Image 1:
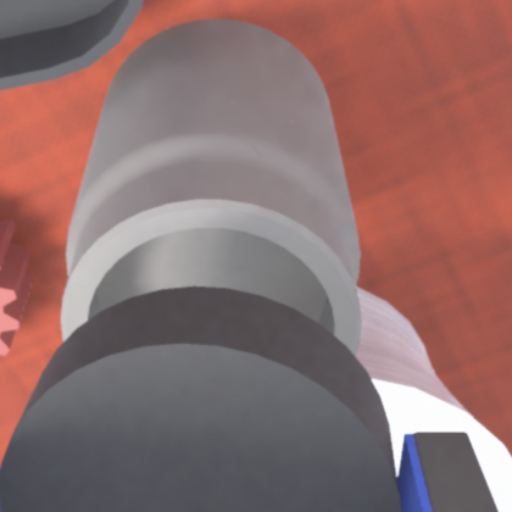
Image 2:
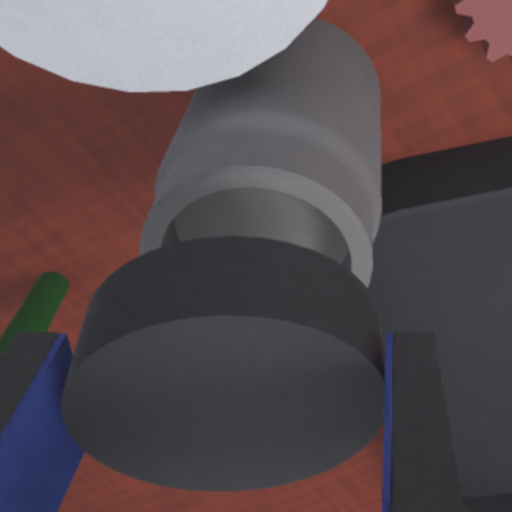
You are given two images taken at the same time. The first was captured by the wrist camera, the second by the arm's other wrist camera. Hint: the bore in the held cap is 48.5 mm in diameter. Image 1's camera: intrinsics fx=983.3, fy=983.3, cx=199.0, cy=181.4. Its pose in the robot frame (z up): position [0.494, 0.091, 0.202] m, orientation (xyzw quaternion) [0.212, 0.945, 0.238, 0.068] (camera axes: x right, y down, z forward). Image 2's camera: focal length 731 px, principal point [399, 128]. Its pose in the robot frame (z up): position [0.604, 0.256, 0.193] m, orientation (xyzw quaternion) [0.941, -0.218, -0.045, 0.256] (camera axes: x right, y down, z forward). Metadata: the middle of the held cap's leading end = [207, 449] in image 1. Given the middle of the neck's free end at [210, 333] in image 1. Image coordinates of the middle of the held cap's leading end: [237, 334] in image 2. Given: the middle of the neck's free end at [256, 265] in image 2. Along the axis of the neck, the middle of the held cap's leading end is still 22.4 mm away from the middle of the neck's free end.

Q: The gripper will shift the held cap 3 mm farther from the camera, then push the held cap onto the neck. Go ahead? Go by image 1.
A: No. That move goes the wrong way. Tilt the held cap's back end 4° right and 8° farther from the camera, pivoting on its leading end. Move the held cap 3 mm closer to the camera. Then guide it straight on.
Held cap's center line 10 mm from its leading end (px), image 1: [200, 495]
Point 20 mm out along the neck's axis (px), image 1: [208, 420]
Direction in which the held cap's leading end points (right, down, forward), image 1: [0.10, -0.34, 0.93]
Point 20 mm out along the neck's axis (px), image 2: [241, 337]
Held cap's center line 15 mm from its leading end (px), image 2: [230, 412]
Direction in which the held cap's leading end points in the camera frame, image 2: [-0.10, -0.62, 0.78]
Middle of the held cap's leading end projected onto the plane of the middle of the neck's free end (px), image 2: [255, 253]
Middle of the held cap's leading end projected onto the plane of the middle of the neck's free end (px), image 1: [210, 349]

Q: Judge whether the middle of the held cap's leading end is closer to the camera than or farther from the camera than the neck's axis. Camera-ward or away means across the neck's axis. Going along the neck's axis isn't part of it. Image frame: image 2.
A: Closer

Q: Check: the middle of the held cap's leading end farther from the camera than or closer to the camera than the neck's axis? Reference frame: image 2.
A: Closer
